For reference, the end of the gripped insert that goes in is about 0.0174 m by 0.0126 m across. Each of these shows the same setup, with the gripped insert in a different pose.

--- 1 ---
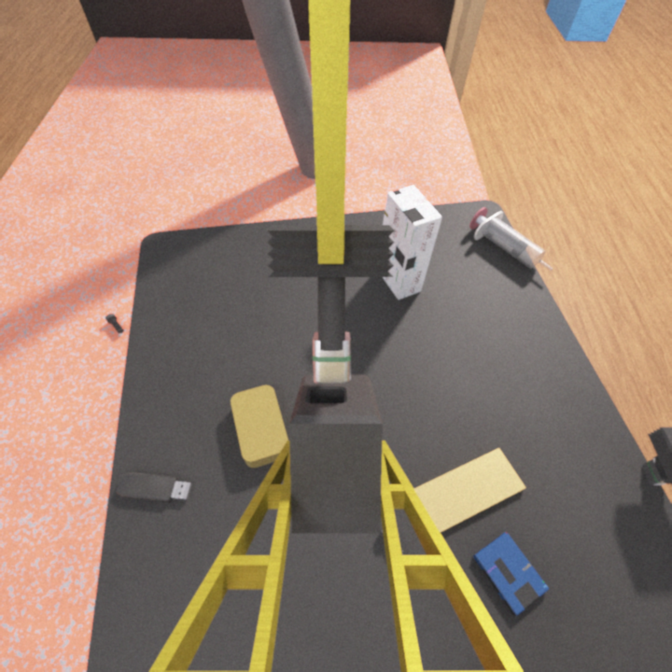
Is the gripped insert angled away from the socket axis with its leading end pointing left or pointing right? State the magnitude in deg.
0°

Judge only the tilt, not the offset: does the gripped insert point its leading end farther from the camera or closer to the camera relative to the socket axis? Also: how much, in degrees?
0°

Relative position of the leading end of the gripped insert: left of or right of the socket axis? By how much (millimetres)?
2.0 mm right

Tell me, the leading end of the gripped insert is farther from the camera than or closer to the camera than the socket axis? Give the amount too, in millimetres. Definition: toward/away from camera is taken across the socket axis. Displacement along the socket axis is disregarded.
2.4 mm closer
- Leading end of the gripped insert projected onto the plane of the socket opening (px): (331, 396)

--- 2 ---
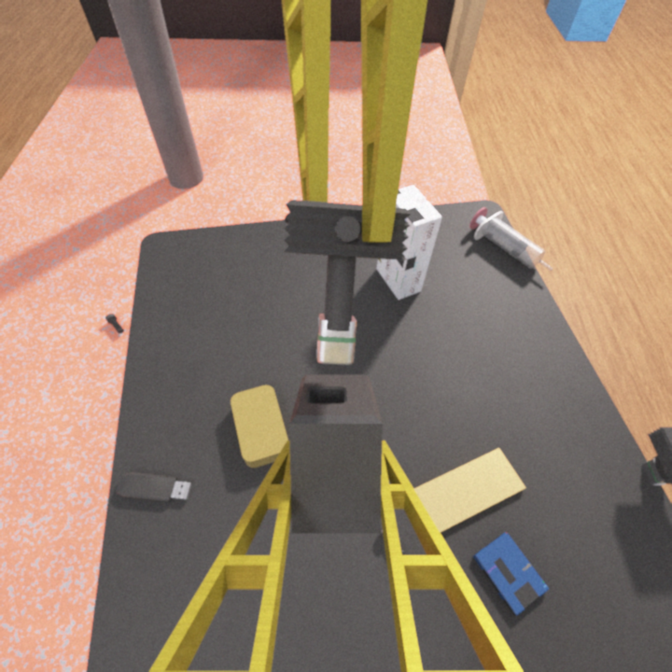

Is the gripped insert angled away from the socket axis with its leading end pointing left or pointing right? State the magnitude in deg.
4° left

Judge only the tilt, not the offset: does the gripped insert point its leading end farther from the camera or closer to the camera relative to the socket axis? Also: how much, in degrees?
0°

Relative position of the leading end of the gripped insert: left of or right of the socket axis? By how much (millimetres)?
2.9 mm right
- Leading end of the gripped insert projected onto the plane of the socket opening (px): (334, 394)
